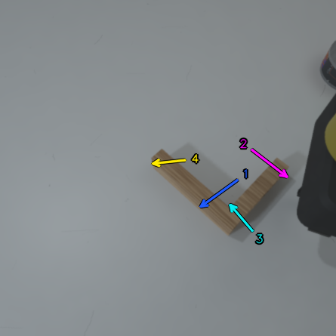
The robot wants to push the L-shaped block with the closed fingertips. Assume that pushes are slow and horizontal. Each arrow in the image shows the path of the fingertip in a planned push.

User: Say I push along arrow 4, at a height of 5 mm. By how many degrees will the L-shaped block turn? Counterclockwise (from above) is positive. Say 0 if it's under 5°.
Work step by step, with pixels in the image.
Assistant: The push goes from (184, 160) to (153, 163).
In the image, it goes mostly left.
The center of mass is at (220, 191).
The push's line passes above the center of mass.
Pushing left, above the center of mass, turns it counterclockwise.
Answer: 9
